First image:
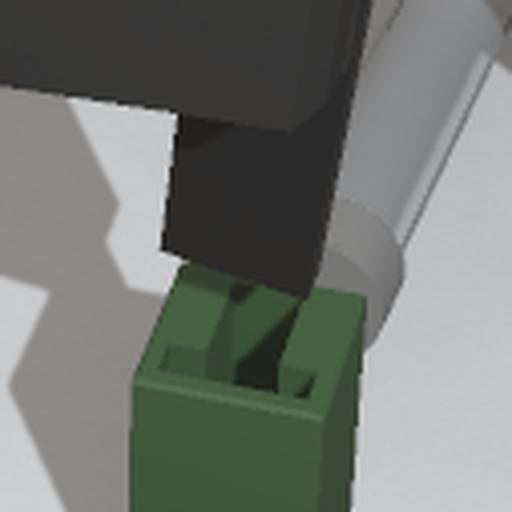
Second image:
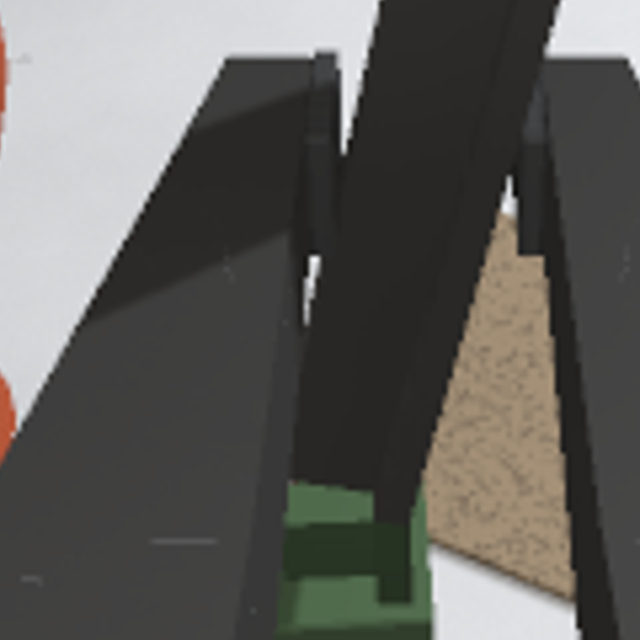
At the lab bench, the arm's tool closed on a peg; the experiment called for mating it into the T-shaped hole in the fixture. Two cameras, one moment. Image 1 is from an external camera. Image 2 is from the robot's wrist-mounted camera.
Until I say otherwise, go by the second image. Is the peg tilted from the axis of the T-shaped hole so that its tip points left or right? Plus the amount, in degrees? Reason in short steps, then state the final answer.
Tip at (341, 471)
50 mm back along its center line: (455, 33)
If it were straight, that would be at (326, 69)
The difference has a component of 132.4 px right
At about 12.18 px/mm, that's 132.4 / 12.18 = 10.9 mm
Its top leans asin(10.9 / 50) = 13° that way, so its tip points left
=> left, 13 degrees
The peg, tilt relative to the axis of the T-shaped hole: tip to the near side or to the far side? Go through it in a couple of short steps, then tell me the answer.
If it were straight, the peg would be seen about 38° from end-on
It's seen about 46° from end-on
Its top leans 46 - 38 = 8° to the far side, so its tip points to the near side
=> near side
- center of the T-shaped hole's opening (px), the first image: (251, 335)
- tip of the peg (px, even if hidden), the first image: (257, 223)
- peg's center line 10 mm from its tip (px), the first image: (269, 149)
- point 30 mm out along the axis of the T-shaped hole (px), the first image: (263, 51)
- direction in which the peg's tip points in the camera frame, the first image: [-0.12, 0.52, 0.84]
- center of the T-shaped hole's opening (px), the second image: (345, 549)
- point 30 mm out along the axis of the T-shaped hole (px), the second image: (338, 347)
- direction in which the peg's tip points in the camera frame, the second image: [-0.21, 0.88, 0.43]
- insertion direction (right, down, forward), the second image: [-0.01, 0.83, 0.56]
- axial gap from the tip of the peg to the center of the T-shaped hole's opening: 12.3 mm
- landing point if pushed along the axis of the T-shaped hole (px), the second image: (344, 548)
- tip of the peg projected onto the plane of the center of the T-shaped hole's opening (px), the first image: (252, 335)
